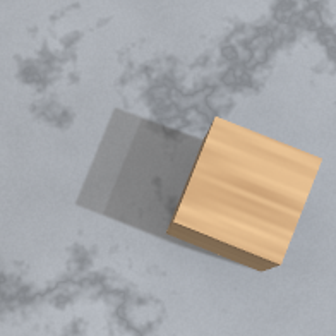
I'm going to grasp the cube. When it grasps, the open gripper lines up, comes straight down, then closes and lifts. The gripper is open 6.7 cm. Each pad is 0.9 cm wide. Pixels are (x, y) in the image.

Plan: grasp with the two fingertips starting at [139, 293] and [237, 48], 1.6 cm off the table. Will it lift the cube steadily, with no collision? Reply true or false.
true
